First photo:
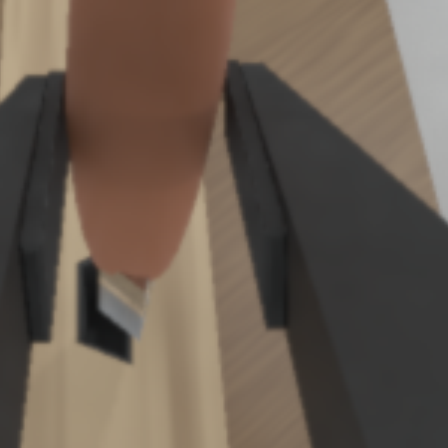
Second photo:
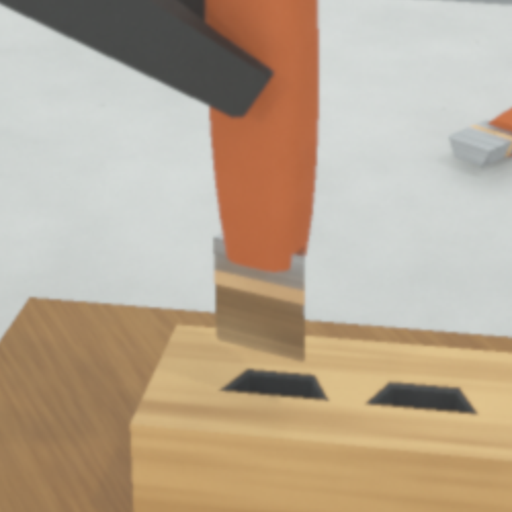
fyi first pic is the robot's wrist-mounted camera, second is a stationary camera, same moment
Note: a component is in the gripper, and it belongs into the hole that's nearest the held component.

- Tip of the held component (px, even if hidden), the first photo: [131, 278]
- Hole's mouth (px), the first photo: [103, 300]
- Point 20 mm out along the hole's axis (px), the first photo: [98, 252]
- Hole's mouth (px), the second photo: [277, 383]
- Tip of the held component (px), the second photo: [268, 342]
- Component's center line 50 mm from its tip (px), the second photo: [263, 83]
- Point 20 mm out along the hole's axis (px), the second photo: [277, 286]
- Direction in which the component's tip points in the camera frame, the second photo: [0.02, 0.93, 0.37]
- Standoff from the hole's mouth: 11.1 mm
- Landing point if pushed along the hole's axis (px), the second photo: [268, 396]
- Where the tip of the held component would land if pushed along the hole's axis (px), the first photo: [132, 304]
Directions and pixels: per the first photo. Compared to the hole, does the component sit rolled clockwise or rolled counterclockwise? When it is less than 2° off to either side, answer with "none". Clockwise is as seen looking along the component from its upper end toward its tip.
Clockwise
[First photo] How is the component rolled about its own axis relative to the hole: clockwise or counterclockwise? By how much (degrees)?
Clockwise, 17°
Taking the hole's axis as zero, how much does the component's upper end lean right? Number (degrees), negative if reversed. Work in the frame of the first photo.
+2
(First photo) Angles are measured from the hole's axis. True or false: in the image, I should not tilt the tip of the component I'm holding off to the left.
True
